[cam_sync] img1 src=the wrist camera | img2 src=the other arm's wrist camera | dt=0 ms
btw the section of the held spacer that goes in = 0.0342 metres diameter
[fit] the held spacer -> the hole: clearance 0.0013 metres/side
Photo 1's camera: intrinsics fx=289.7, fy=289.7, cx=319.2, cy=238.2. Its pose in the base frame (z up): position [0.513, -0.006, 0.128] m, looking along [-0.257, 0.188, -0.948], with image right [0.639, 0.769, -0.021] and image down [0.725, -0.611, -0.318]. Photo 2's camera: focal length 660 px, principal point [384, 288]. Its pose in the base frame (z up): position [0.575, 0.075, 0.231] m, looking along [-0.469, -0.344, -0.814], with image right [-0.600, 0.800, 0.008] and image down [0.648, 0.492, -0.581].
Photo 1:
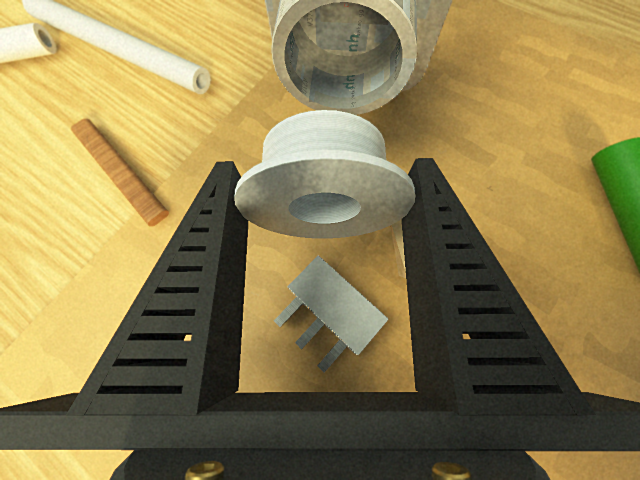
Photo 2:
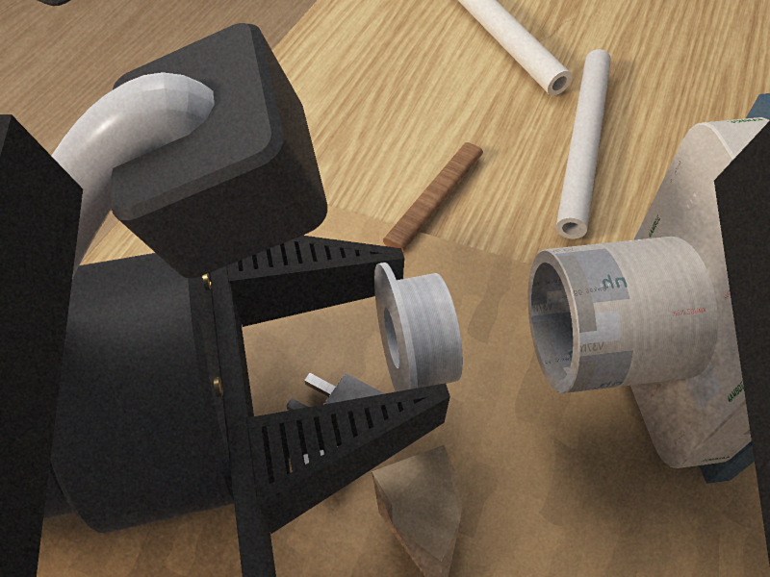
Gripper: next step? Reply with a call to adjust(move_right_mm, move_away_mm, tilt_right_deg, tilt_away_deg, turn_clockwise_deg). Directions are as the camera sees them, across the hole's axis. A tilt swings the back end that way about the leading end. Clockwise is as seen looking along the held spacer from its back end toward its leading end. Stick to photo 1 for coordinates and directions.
adjust(2.7, -1.2, -6, 1, 0)
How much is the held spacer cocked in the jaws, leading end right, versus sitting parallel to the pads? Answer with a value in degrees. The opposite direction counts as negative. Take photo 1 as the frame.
0
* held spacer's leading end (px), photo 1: [323, 154]
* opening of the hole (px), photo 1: [342, 65]
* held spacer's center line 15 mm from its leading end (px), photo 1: [324, 202]
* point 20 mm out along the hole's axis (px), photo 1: [337, 116]
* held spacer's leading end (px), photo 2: [445, 327]
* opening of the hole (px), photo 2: [550, 321]
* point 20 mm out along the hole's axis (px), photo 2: [487, 328]
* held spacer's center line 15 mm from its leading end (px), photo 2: [398, 336]
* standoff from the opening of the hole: 32.7 mm
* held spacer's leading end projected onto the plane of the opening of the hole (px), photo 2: [547, 315]
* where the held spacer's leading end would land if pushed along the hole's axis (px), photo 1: [333, 67]
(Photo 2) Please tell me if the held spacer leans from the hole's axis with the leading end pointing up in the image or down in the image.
up
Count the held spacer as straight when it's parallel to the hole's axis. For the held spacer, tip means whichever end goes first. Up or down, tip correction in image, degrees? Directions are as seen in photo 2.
Down 5°
